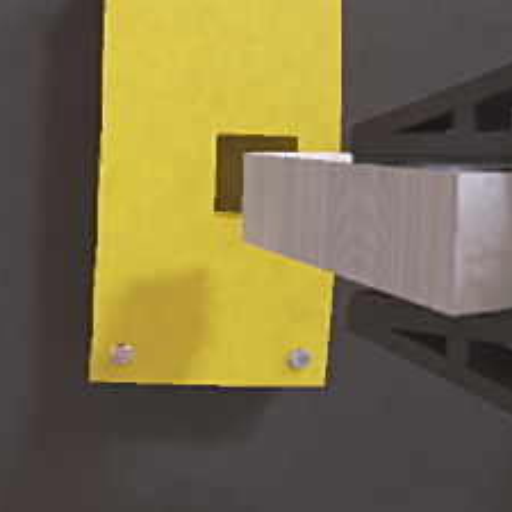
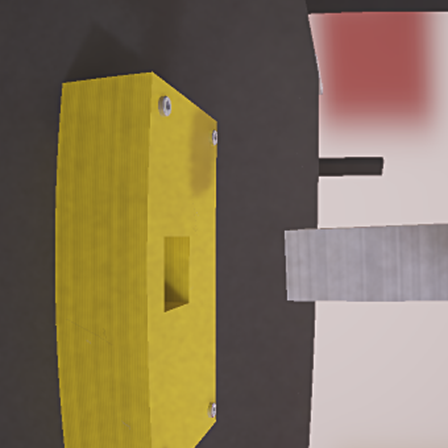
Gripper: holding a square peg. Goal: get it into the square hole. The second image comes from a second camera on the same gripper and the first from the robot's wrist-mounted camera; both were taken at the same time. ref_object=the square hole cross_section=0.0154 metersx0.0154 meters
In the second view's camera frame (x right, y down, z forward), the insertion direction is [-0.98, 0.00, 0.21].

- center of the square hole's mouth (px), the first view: (256, 176)
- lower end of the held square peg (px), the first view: (282, 196)
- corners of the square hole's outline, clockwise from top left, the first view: (216, 132), (298, 136), (294, 220), (213, 217)
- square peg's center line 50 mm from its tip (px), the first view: (484, 236)
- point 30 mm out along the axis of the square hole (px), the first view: (294, 180)
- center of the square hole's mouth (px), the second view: (177, 272)
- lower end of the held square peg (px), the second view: (297, 262)
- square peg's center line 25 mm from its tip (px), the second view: (420, 260)
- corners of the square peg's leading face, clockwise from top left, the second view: (284, 230), (306, 228), (309, 290), (287, 300)
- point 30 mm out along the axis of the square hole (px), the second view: (318, 275)
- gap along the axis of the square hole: 25.7 mm
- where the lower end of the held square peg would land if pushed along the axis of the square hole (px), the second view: (178, 260)
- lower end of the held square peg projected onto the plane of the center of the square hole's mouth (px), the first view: (251, 190)
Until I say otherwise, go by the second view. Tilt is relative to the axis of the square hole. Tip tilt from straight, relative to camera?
13° away from the camera.
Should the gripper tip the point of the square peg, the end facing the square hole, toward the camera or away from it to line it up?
Toward the camera
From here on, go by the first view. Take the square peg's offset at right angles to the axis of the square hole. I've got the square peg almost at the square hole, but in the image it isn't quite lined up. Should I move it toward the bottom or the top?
top
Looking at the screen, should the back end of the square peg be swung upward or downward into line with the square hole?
upward
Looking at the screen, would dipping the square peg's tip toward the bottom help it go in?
Yes
